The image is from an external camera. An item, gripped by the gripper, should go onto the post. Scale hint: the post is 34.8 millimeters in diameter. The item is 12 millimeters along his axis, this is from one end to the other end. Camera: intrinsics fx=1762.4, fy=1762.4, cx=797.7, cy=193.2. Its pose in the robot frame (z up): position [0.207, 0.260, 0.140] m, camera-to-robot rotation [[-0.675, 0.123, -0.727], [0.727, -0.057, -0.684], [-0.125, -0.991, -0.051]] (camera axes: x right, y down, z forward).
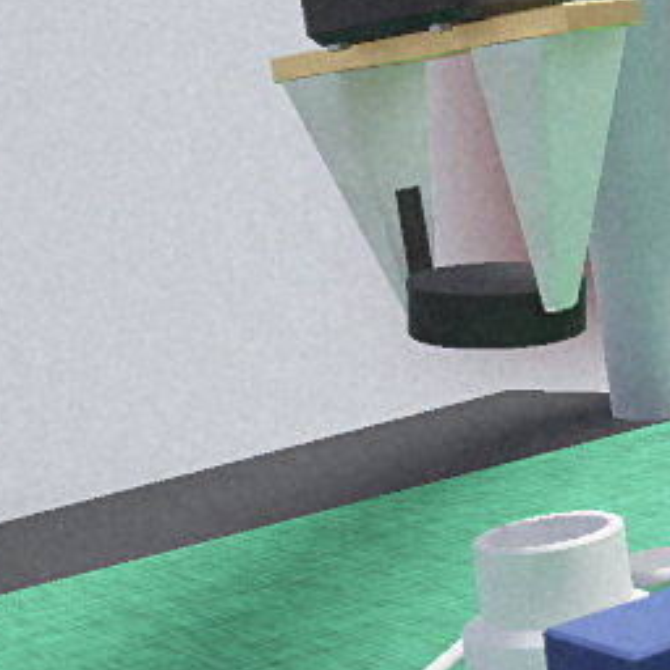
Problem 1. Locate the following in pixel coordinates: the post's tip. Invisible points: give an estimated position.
(547, 530)

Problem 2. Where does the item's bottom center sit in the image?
(498, 329)

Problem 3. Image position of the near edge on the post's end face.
(550, 547)

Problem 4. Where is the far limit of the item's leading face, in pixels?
(497, 311)

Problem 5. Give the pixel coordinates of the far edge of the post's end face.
(545, 515)

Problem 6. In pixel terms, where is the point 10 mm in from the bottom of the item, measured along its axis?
(497, 286)

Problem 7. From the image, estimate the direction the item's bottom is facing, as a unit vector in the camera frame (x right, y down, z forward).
[0.00, 0.99, 0.14]

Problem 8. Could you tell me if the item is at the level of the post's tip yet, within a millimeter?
no

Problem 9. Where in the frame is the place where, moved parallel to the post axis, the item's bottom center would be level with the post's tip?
(525, 534)

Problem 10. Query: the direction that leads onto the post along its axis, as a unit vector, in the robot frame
[0.00, 0.00, -1.00]

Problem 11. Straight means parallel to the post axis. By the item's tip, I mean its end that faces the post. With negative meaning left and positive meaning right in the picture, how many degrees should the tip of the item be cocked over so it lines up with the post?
6.3°

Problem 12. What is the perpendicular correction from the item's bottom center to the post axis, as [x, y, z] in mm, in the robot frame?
[-4.0, 3.0, 0.0]

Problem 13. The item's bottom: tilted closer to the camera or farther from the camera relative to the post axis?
farther

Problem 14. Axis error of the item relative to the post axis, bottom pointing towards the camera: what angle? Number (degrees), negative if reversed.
-6.4

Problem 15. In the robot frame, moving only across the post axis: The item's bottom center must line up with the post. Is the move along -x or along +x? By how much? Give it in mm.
-x, 4 mm

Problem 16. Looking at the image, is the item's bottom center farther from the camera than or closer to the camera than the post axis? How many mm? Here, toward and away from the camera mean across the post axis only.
Can't tell exactly from this view: probably between 2 mm closer and 10 mm farther. I'd look again from closer, or from another side.

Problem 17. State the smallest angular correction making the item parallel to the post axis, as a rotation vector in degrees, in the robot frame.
[9, 1, 0]
